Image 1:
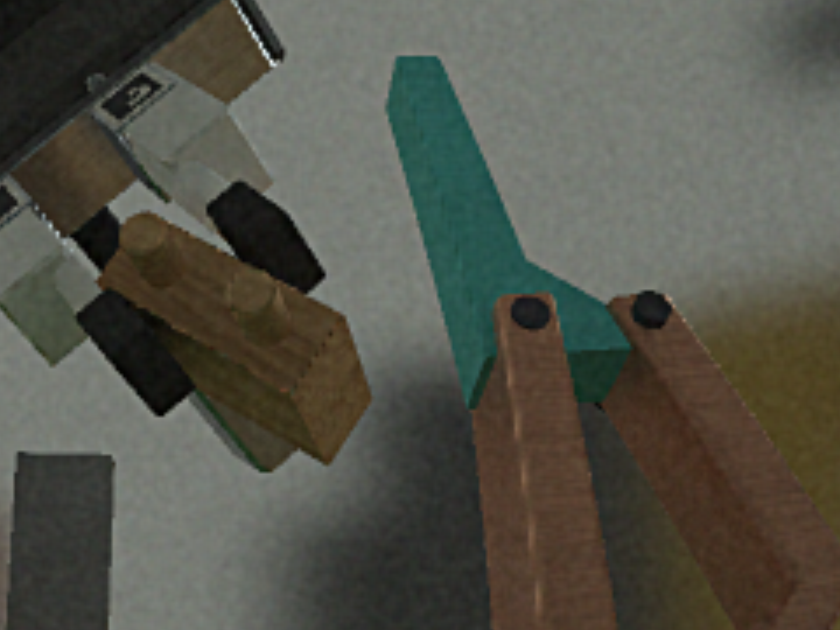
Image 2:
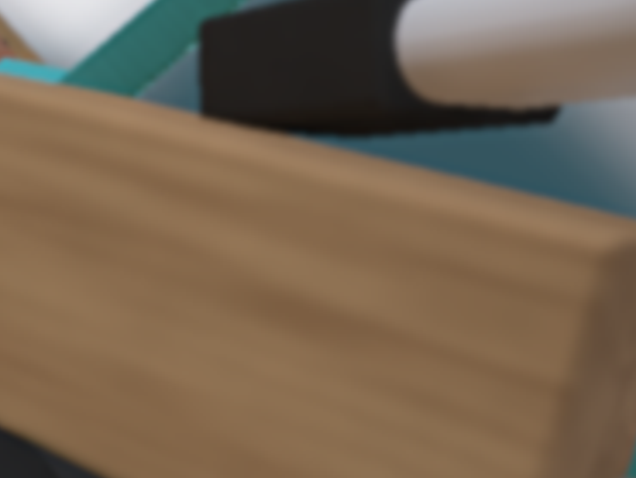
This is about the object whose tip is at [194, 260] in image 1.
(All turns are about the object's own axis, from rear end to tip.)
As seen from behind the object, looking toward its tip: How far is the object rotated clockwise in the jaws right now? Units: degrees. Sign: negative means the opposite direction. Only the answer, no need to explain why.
16

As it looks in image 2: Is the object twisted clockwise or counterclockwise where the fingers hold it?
Clockwise

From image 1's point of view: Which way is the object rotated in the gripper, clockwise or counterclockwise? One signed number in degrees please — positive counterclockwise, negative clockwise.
16
